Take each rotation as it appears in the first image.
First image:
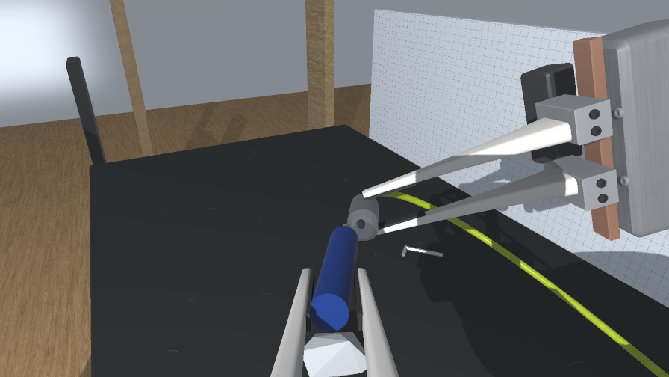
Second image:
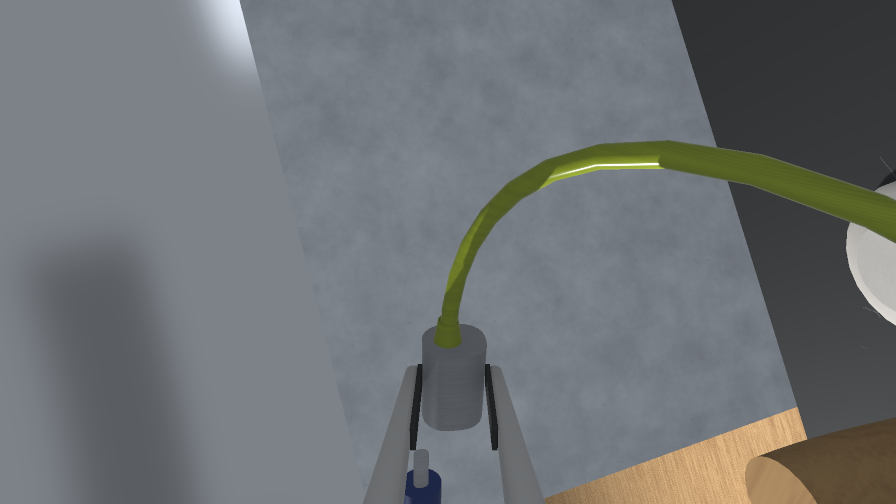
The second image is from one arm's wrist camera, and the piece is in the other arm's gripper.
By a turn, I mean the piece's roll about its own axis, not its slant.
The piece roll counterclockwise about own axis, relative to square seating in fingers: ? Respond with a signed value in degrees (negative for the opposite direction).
0
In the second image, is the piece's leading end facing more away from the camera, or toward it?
toward
